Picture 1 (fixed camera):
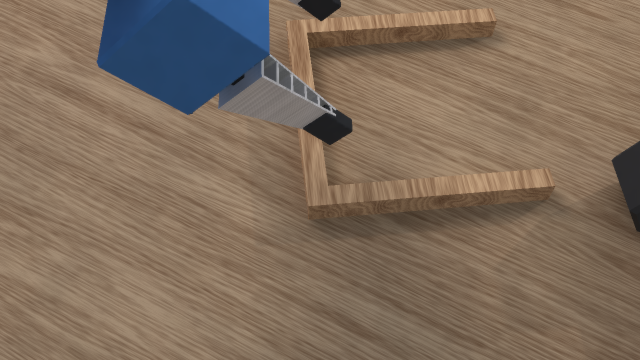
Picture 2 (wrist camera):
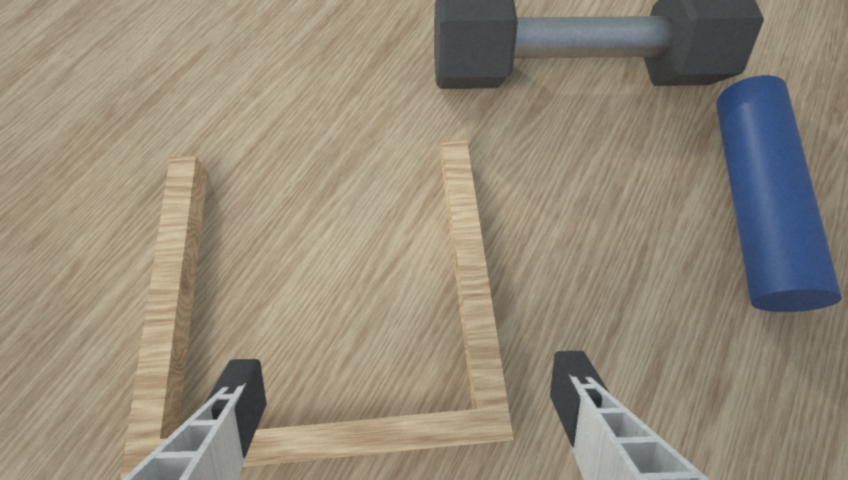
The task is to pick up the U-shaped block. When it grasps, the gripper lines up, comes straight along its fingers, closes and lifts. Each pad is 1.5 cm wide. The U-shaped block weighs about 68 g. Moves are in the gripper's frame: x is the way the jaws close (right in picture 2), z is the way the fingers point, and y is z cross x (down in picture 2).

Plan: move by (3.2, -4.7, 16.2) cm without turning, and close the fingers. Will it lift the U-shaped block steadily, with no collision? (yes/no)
yes
